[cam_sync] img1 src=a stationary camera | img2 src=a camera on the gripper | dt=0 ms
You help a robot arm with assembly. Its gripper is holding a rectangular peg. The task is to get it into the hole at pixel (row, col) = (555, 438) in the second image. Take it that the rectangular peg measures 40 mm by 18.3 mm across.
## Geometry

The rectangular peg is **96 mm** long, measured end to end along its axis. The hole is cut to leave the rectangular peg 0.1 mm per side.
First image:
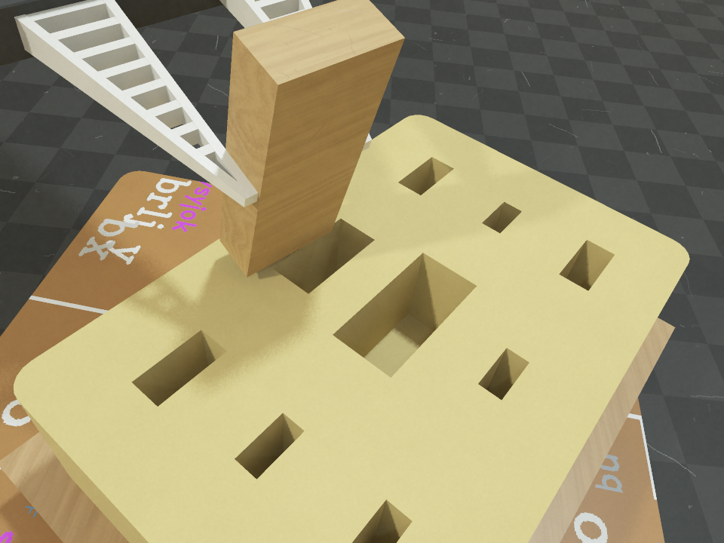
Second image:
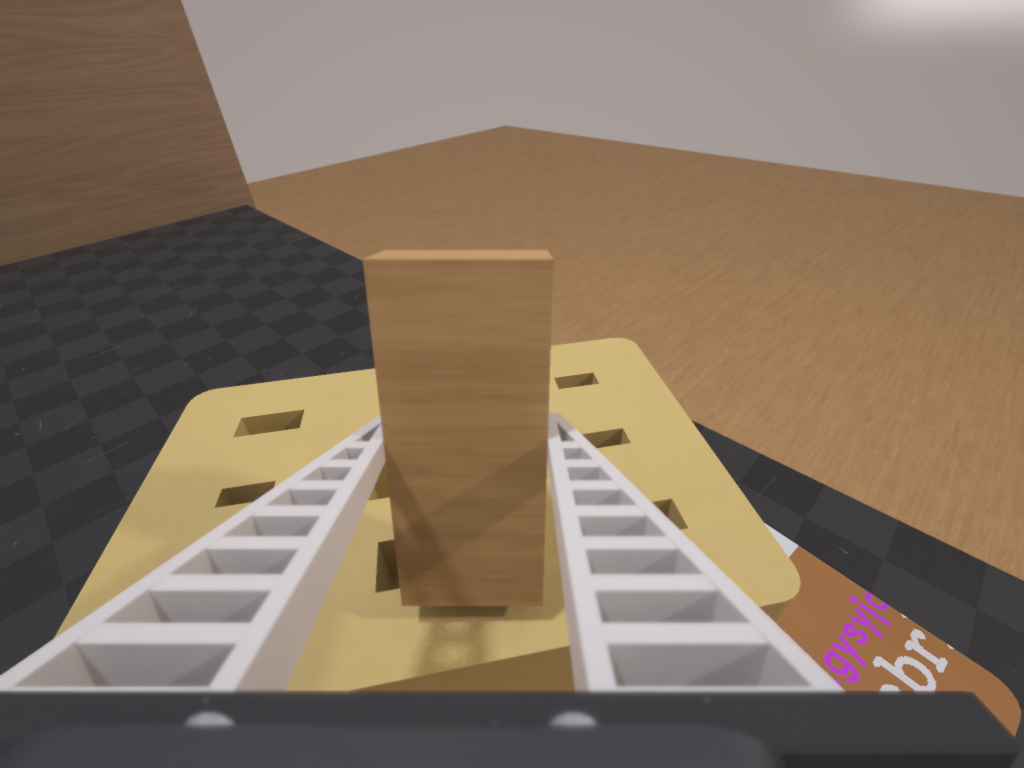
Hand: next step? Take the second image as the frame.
Swing the rectangular peg's top 6° to the left and 15° nearer to the camera, pivoting on its tip. Turn it 10° anticlockwise, as seen from its top. Shift the rectangular peg 9.6 mm to the left and 16.7 mm further from the camera. Then guide it straight in.
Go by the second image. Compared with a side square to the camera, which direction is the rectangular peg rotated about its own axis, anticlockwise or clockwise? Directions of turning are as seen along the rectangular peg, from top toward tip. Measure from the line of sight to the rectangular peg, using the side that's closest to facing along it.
clockwise
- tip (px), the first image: (277, 235)
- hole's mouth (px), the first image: (325, 253)
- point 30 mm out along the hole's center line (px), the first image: (329, 195)
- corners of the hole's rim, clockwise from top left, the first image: (272, 268), (340, 218), (374, 239), (308, 293)
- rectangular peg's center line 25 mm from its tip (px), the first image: (285, 199)
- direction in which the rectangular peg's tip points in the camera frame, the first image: [-0.25, 0.47, 0.85]
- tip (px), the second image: (474, 581)
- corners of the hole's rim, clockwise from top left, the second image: (378, 542), (493, 522), (501, 569), (375, 593)
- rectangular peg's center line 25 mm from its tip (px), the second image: (472, 513)
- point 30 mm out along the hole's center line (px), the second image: (424, 497)
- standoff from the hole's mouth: 7.0 mm
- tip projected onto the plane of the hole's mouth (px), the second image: (476, 593)
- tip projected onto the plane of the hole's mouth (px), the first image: (277, 248)
